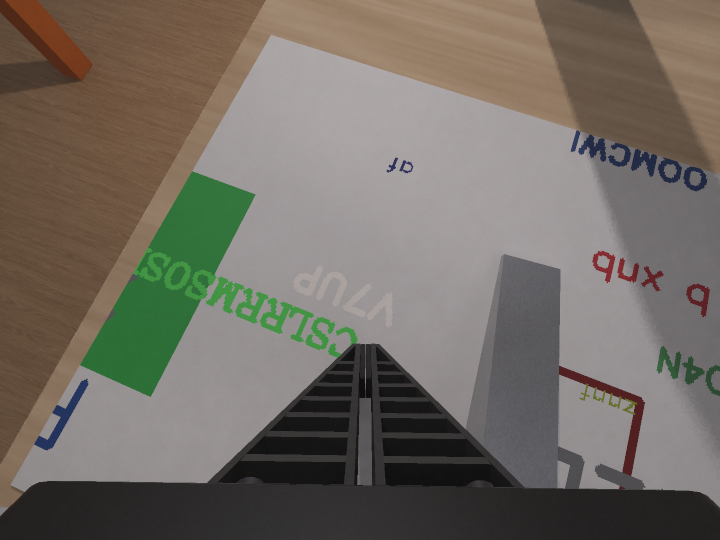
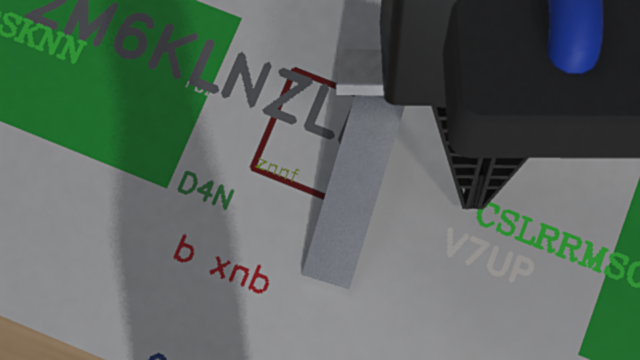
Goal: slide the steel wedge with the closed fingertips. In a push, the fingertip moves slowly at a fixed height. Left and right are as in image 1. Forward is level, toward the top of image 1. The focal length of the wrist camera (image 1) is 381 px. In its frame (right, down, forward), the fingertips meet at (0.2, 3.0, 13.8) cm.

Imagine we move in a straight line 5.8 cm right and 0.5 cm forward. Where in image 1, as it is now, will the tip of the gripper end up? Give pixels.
(523, 338)

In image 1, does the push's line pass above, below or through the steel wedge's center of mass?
Above it

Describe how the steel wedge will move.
It slides, and turns clockwise by about 30° (seen from above).
